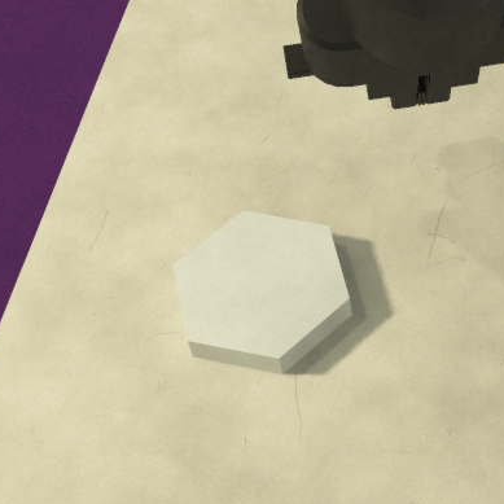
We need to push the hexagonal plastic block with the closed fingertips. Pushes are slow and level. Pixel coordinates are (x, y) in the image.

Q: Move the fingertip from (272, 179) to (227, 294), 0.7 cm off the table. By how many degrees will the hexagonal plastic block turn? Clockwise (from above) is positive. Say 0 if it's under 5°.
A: -36
